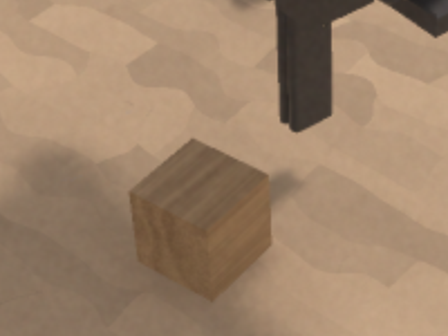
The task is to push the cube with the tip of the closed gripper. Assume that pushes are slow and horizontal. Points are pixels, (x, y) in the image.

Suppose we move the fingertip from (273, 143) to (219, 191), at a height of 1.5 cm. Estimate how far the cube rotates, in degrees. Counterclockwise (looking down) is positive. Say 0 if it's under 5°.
0
